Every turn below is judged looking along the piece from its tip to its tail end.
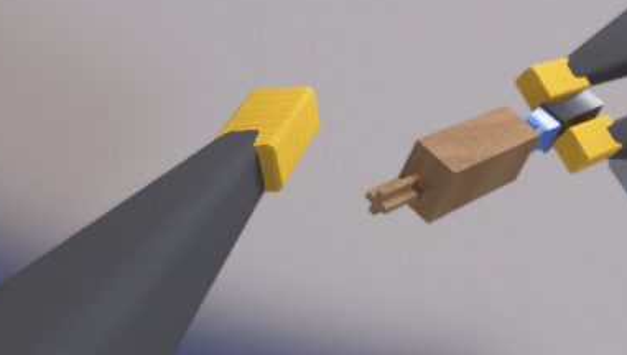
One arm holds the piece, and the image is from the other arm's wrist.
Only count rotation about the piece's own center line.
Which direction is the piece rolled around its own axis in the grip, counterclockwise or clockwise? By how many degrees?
counterclockwise, 20°
